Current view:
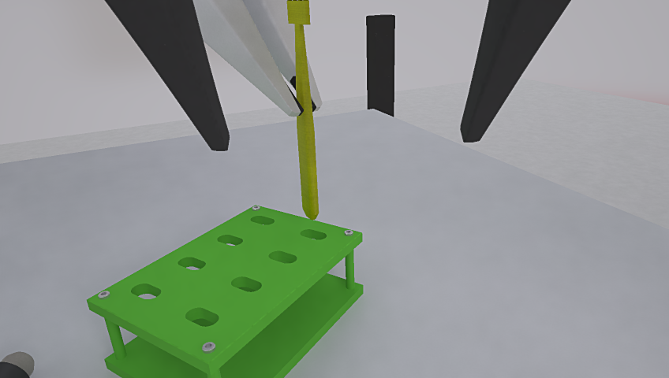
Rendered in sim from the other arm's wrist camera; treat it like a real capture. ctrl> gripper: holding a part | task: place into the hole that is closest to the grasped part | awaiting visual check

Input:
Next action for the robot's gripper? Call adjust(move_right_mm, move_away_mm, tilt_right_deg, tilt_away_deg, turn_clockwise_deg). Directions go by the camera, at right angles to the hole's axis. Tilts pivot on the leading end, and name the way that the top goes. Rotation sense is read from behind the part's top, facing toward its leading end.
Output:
adjust(0.6, 0.4, 0, 0, -27)
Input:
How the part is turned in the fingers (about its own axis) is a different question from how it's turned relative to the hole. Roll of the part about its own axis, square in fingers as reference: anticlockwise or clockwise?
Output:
clockwise
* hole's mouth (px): (313,234)
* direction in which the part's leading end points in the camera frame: [0.04, 0.92, 0.39]
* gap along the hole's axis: 11 mm
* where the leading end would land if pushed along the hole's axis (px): (312,234)
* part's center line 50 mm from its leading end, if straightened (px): (305,128)
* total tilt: 0 degrees
